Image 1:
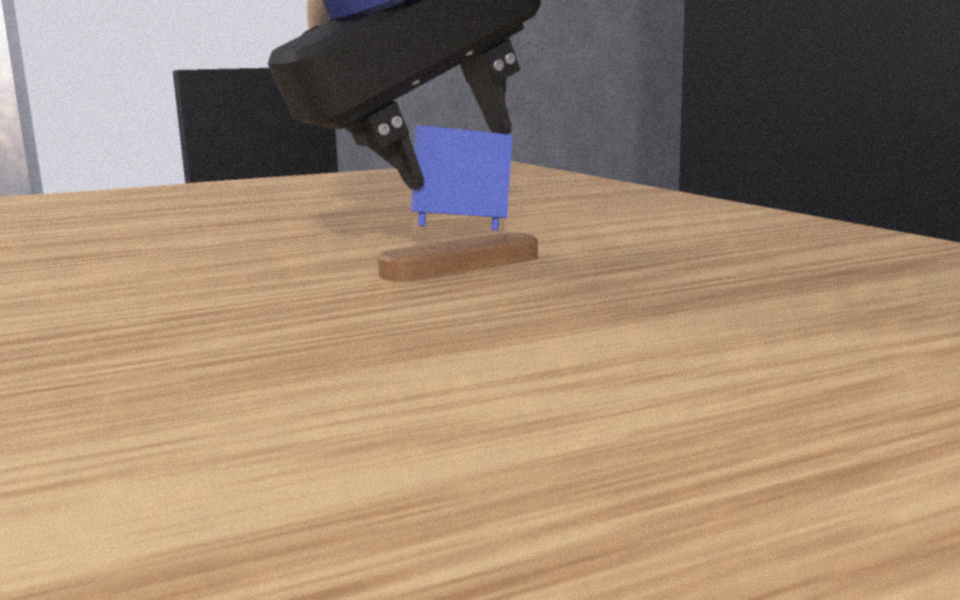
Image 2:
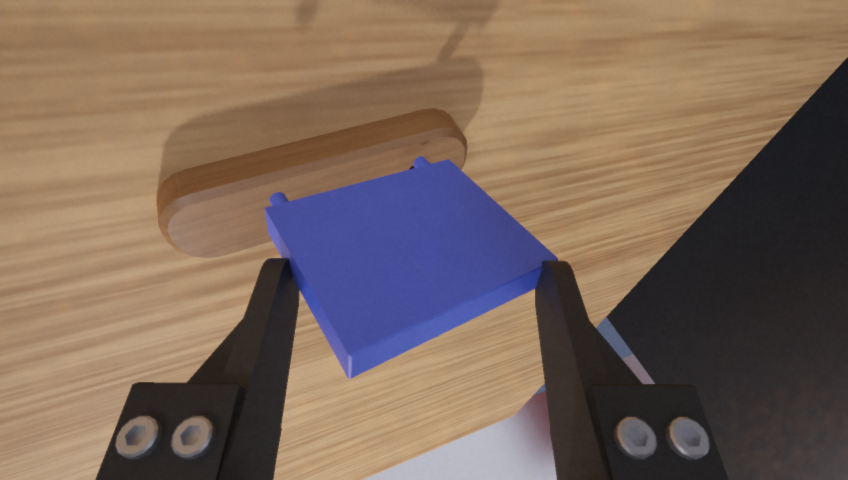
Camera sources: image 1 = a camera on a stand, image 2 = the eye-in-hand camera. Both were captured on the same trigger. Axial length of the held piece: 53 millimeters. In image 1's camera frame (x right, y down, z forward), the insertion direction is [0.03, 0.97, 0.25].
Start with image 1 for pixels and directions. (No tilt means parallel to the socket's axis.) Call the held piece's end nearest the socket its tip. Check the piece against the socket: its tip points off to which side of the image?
Left
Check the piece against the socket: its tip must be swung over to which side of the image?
Right
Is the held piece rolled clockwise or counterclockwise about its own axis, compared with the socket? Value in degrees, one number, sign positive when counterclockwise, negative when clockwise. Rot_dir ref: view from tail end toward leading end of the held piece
-10.1
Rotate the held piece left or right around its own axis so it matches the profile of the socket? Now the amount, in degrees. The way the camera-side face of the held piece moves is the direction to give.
Right, 10.1°
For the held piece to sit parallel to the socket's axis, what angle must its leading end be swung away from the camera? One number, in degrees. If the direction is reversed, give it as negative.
10.0
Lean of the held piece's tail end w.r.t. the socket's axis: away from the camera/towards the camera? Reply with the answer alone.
Away
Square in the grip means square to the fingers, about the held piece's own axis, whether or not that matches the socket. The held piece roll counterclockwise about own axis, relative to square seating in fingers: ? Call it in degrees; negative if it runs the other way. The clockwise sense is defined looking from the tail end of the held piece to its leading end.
-6.9
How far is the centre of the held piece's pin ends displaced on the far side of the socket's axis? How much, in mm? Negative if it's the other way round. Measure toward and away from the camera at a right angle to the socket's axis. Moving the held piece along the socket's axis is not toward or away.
9.3
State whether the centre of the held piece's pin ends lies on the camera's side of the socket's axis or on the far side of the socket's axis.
Far side
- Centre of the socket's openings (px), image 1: (469, 242)
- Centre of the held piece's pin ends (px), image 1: (458, 228)
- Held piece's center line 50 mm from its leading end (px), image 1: (464, 135)
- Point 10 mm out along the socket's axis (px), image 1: (468, 224)
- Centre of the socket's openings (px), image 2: (349, 189)
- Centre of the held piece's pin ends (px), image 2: (353, 177)
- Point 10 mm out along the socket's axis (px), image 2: (360, 212)
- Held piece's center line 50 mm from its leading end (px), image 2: (458, 305)
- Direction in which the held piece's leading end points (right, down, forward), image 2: [-0.54, -0.61, 0.57]
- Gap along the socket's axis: 6.1 mm
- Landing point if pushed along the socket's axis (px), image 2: (346, 163)
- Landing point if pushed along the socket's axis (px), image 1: (459, 239)
